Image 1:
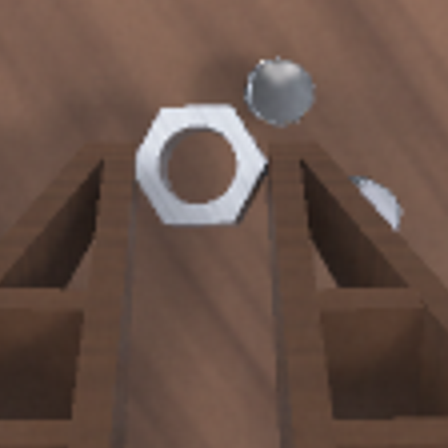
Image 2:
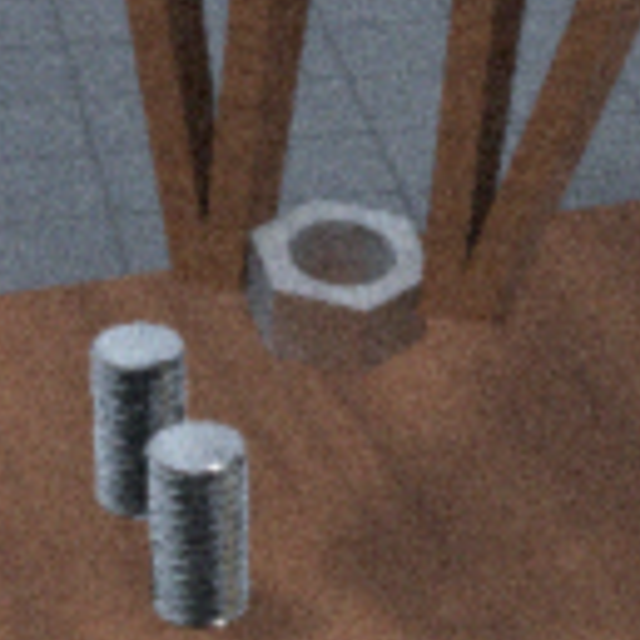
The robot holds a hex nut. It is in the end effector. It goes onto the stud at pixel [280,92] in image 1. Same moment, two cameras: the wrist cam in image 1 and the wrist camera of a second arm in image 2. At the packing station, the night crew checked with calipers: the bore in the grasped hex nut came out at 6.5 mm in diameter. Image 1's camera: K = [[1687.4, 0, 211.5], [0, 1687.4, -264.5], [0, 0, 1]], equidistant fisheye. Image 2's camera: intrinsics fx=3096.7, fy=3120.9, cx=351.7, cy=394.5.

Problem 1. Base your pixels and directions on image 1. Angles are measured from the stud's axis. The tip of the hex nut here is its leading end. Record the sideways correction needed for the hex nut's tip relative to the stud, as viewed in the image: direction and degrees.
Left, 8°
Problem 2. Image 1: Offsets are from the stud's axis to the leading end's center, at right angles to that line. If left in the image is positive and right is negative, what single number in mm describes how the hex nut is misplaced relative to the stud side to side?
+7 mm
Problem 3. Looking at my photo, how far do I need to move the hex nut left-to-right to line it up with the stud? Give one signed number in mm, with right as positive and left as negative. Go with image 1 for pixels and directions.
+7 mm
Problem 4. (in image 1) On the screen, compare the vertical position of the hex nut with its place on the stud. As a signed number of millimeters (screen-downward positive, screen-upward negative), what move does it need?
-7 mm
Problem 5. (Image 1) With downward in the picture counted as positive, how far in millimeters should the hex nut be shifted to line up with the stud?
-7 mm
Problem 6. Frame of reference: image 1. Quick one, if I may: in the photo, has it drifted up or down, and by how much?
Down, 7 mm
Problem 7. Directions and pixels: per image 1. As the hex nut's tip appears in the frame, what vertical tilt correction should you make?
Tip tilted up
